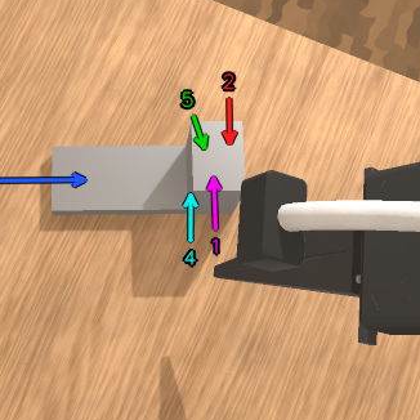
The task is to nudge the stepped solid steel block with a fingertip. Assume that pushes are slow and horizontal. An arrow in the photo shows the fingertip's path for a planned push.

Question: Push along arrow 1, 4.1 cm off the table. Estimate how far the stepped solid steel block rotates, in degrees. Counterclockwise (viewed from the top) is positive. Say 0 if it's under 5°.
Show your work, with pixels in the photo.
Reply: The push goes from (215, 228) to (213, 178).
In the photo, it goes mostly up.
The center of mass is at (176, 173). Projected to the push's height, it's at (178, 165).
The push's line passes right of the center of mass.
Pushing up, right of the center of mass, turns it counterclockwise.
Answer: 14
